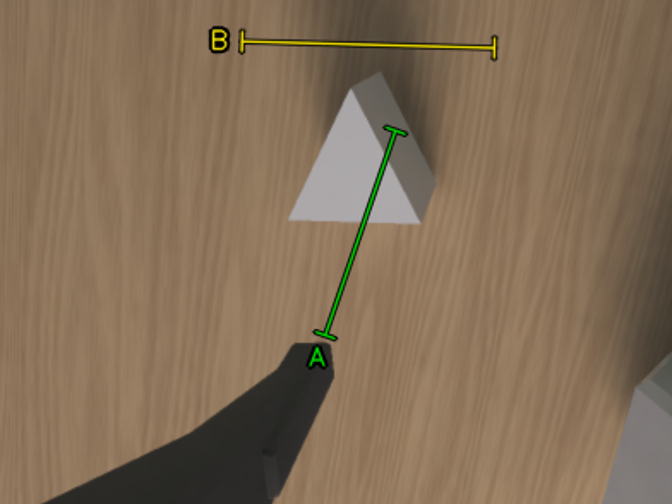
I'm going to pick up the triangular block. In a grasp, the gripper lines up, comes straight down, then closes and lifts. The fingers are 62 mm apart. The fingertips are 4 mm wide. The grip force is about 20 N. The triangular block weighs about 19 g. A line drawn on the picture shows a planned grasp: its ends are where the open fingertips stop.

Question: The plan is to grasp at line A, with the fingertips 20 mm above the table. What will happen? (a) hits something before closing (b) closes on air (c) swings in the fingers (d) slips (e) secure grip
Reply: a
